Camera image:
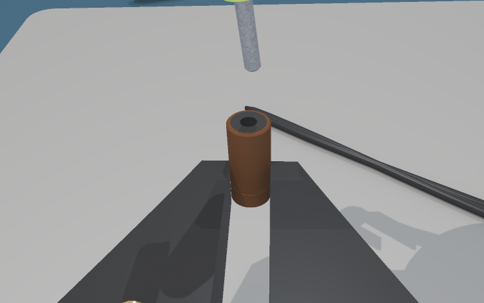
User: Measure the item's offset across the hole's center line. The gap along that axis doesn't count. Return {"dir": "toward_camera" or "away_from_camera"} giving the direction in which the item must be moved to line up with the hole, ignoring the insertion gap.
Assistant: {"dir": "toward_camera"}

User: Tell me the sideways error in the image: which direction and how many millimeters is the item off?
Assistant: Right, 1.5 mm

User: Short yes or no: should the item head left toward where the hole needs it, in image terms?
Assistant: Yes

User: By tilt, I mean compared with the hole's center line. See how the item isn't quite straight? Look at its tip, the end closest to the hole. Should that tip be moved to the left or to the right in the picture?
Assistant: Left
